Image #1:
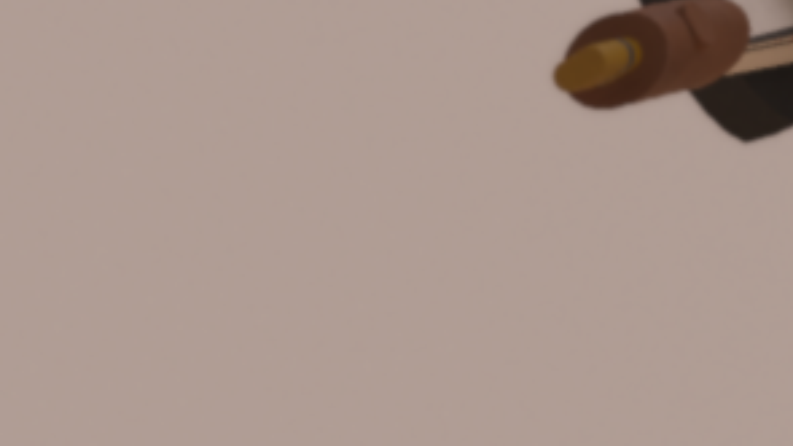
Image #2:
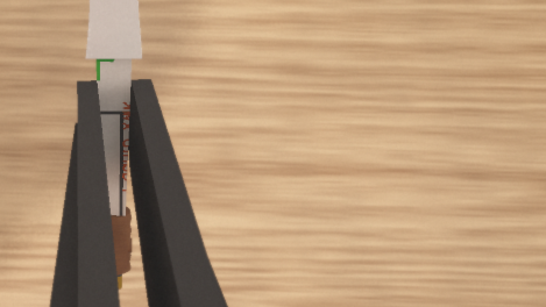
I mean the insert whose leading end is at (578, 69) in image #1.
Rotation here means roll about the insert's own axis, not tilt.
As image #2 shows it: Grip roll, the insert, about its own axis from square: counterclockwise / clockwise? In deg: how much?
4.5° clockwise

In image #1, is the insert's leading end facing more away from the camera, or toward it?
Toward

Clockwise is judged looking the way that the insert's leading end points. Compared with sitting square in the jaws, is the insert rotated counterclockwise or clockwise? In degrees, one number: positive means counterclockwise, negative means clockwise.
-4.5
